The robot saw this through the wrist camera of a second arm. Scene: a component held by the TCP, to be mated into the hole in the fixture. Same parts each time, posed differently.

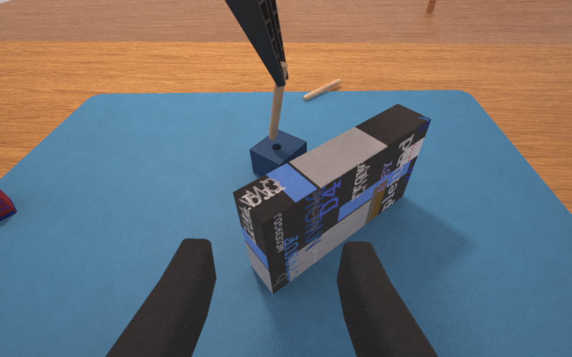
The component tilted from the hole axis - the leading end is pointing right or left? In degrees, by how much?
Left, 10 deg
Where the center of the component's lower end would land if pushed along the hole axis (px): (273, 147)
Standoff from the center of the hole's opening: 9.0 mm

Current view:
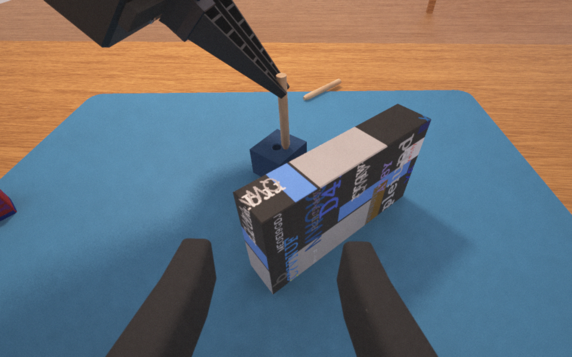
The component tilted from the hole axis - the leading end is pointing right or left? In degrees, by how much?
Right, 1 deg
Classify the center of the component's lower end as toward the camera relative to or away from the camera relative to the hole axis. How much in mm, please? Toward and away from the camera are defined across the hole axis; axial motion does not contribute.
Toward, 2.6 mm
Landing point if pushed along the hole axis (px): (285, 148)
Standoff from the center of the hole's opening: 0.2 mm

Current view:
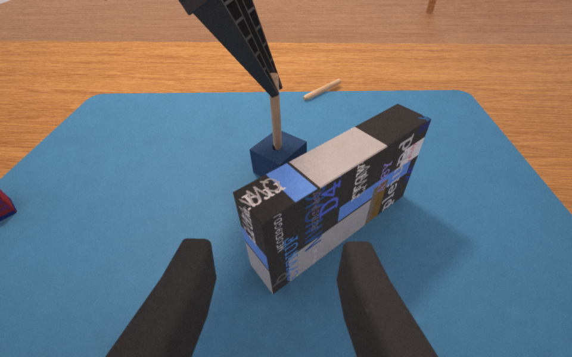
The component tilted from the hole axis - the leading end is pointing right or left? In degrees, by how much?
0 deg
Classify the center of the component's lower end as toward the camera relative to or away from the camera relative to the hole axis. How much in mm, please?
Toward, 3.3 mm
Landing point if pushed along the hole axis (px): (278, 149)
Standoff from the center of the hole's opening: 0.7 mm

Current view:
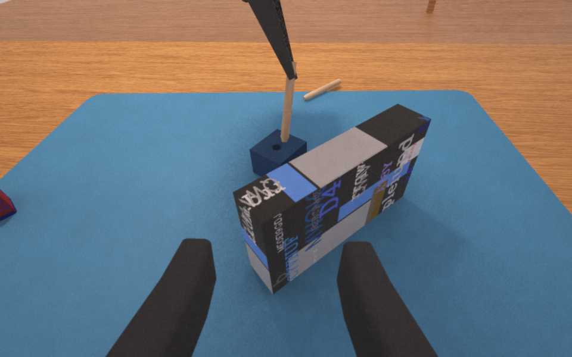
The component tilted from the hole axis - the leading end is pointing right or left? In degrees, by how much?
Left, 9 deg
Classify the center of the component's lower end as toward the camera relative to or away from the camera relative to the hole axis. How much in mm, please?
Away, 2.7 mm
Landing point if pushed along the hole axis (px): (284, 144)
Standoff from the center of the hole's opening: 2.8 mm

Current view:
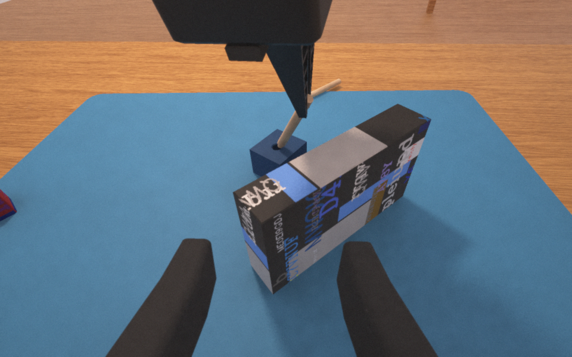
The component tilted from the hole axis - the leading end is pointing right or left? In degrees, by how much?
Left, 19 deg
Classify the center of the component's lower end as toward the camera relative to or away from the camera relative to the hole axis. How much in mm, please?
Toward, 0.9 mm
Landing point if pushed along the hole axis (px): (280, 147)
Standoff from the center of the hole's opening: 1.5 mm
